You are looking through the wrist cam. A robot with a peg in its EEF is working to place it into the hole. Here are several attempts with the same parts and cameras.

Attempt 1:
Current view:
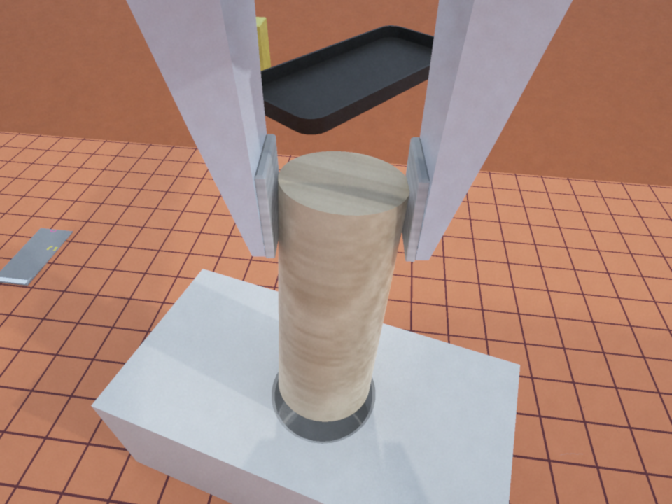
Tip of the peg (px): (324, 380)
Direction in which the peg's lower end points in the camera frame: [-0.08, 0.79, 0.61]

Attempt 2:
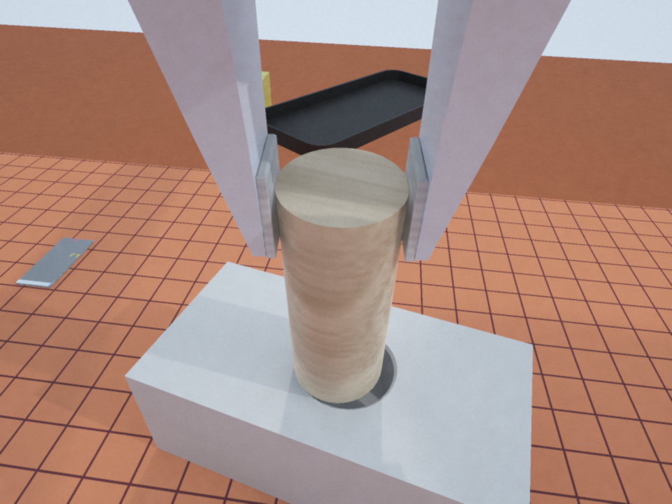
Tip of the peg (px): (337, 361)
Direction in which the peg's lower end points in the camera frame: [-0.01, 0.71, 0.70]

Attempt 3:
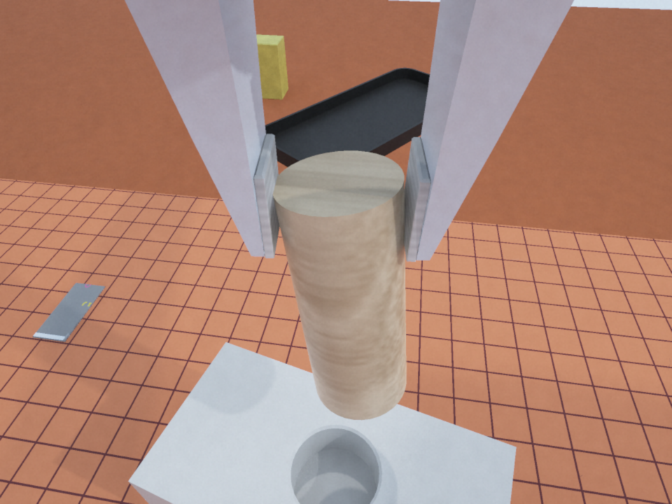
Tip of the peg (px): (360, 378)
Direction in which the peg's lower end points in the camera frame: [0.10, 0.78, 0.61]

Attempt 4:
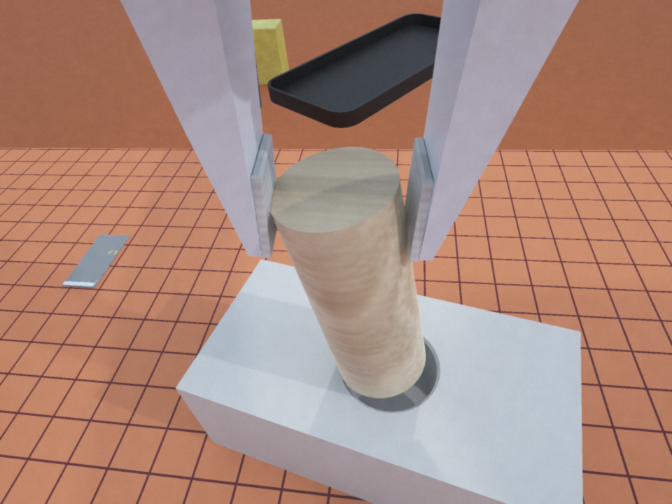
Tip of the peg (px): (381, 356)
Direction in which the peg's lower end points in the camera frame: [0.22, 0.68, 0.70]
